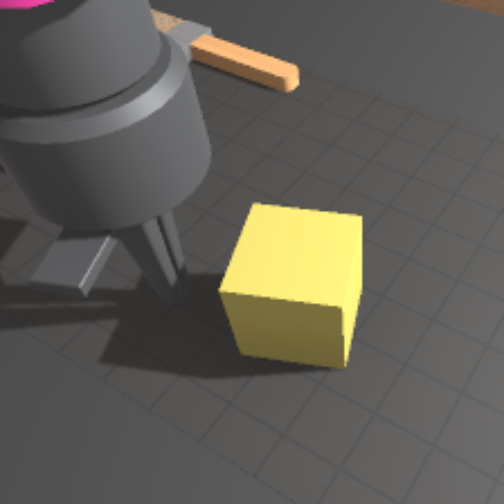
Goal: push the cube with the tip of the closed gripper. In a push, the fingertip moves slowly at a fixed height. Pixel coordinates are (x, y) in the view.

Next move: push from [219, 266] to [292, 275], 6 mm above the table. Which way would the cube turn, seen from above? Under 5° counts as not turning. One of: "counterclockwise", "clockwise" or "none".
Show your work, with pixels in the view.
In the view, it goes mostly right.
The center of mass is at [299, 287]. Projected to the push's height, it's at [303, 311].
The push's line passes above the center of mass.
Pushing right, above the center of mass, turns it clockwise.
Answer: clockwise
